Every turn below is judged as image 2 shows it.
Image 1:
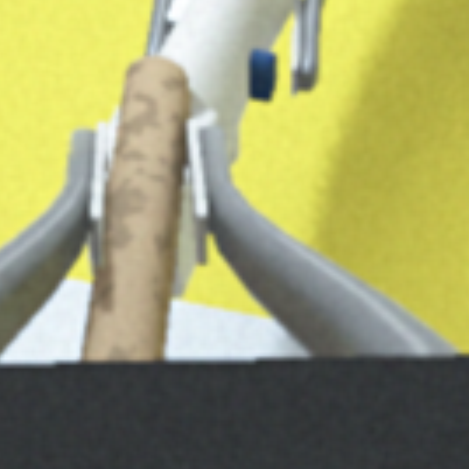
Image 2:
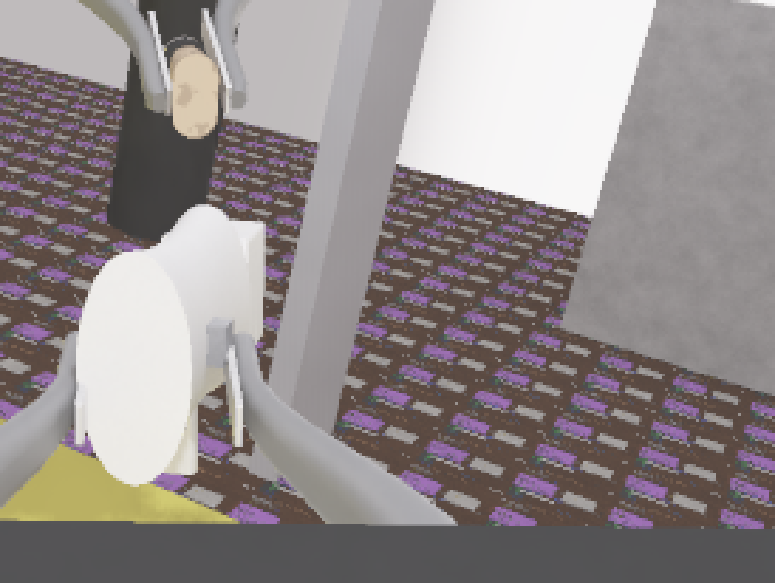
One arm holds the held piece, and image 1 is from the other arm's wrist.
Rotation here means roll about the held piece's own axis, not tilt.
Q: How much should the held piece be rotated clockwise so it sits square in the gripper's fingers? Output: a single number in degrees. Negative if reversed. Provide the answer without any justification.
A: 0
